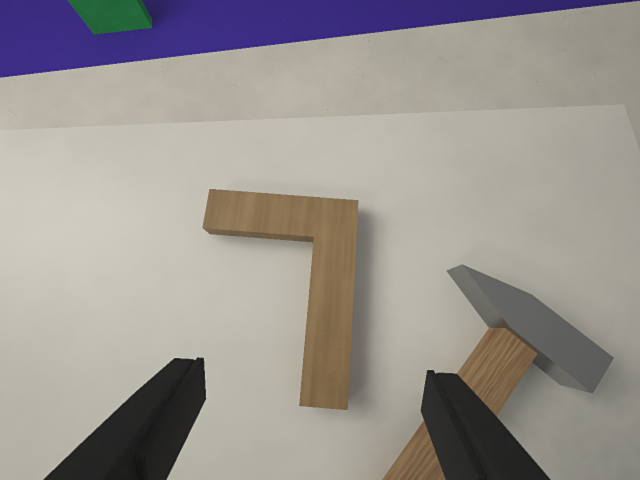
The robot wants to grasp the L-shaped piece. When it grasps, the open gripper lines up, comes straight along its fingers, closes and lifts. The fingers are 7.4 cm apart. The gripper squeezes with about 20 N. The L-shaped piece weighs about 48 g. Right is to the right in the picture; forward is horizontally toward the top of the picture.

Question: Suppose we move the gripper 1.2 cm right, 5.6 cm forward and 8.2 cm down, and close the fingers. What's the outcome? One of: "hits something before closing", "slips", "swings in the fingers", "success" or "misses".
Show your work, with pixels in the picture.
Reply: Open fingertips: (276, 261) and (393, 267)
Their height above the table: 1.2 cm
Way in: clear.
The fingers overlap it by 0.8 cm from their tips.
Width at the pads: 2.6 cm
Once gripped, the pads press on it head-on.
Weight: about 48 g
Center of mass: (304, 265)
The pads can hold that.
Answer: success

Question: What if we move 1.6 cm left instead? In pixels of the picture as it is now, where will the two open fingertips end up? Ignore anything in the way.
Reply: (157, 378) and (375, 390)

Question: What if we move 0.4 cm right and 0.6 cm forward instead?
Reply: (218, 360) and (432, 372)
